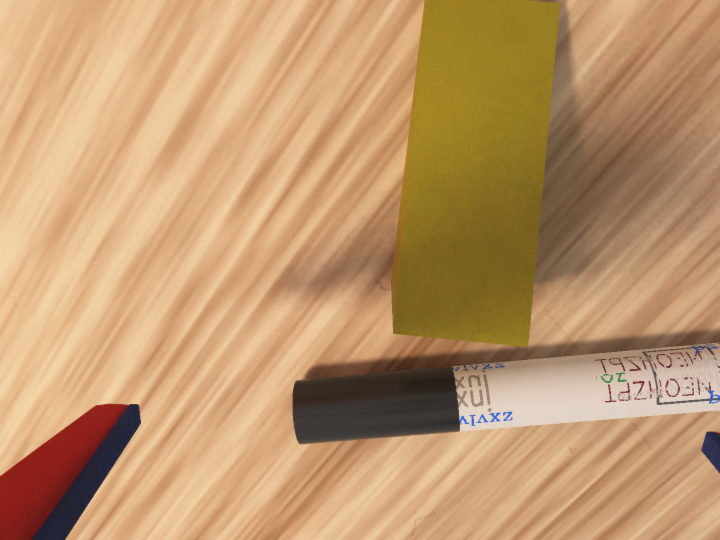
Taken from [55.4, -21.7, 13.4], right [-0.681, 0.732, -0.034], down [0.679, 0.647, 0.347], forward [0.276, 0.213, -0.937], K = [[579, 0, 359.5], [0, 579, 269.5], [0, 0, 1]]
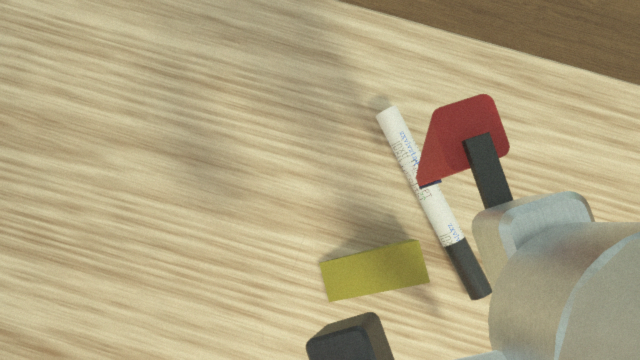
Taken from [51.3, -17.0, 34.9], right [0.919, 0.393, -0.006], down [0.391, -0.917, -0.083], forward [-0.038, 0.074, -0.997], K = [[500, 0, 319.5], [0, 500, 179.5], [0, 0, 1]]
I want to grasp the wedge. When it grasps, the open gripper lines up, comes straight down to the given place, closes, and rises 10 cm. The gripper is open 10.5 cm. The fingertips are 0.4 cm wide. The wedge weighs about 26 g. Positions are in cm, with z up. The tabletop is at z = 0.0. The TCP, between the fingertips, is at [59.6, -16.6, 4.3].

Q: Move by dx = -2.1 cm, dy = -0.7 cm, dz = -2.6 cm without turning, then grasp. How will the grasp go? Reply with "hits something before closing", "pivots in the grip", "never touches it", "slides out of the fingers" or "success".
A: success

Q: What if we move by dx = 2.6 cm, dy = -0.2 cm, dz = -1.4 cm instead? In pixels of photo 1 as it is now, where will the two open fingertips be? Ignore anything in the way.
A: [93, 442] and [566, 465]

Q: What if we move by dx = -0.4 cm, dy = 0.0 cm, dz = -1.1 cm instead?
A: [172, 371] and [691, 395]
